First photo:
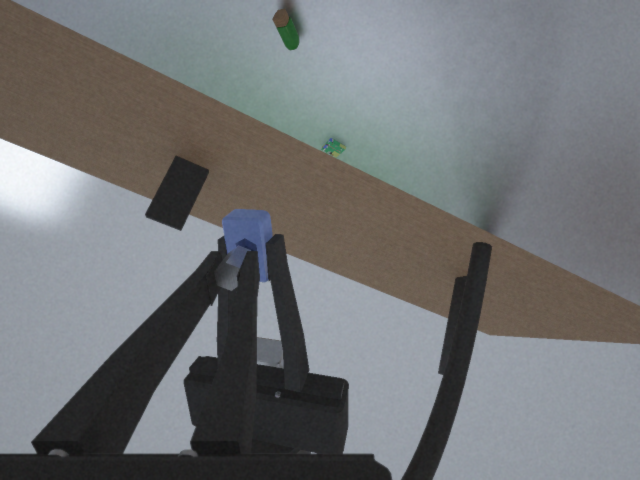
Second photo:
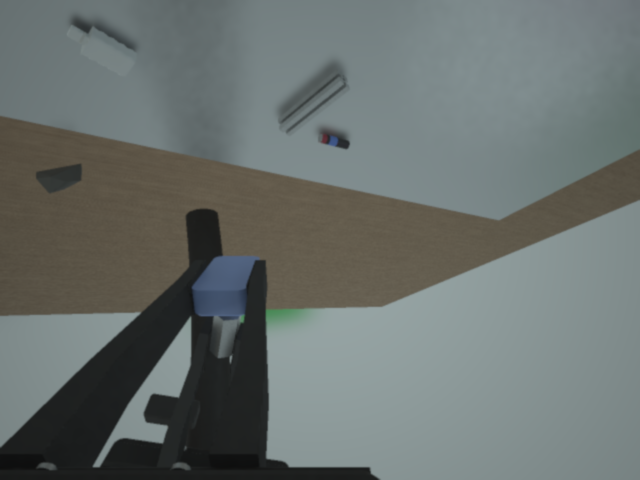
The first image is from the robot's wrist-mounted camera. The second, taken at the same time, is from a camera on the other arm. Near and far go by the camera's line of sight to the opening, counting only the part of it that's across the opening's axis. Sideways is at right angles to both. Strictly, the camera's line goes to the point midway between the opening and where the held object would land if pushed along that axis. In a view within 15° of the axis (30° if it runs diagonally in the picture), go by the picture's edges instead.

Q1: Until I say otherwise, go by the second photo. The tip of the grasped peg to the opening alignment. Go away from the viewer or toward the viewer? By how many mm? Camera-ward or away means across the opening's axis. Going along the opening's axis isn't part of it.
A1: Toward, 1 mm
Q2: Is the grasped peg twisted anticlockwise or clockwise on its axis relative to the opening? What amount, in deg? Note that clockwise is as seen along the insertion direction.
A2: Anticlockwise, 5 deg
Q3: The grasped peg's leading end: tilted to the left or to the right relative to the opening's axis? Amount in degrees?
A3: Right, 11 deg
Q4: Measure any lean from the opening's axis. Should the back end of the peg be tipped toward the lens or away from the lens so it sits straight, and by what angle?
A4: Toward the lens, 13°
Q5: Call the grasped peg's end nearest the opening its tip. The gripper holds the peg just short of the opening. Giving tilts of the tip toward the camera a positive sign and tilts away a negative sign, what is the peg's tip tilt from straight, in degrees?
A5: +13°
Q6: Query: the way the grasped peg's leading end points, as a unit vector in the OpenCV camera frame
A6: [0.24, -0.86, -0.45]
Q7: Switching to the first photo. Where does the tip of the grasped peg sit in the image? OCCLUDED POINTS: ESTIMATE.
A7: (241,257)
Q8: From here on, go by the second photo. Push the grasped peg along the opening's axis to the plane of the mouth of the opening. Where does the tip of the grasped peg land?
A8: (227,294)
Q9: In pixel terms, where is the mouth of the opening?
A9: (229,294)
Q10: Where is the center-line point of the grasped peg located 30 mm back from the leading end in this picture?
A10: (222,346)
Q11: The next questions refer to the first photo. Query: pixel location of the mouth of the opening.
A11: (246,249)
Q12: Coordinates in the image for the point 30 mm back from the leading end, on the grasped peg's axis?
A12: (229,275)
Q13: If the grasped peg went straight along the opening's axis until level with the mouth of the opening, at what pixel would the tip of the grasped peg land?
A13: (248,249)
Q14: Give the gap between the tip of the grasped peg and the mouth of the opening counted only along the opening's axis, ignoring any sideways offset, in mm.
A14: 12 mm
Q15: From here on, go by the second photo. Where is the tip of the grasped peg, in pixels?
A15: (228,311)
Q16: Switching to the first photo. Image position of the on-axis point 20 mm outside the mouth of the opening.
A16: (233,264)
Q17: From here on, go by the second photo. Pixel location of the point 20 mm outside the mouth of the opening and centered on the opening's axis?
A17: (231,323)
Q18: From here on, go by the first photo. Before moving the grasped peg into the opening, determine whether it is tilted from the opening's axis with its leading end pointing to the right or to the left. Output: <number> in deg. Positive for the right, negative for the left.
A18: -4
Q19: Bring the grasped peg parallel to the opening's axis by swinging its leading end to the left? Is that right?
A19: No
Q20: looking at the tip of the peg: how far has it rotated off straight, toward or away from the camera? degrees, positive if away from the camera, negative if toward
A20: +16°
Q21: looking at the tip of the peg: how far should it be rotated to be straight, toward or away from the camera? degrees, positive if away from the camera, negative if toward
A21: -16°
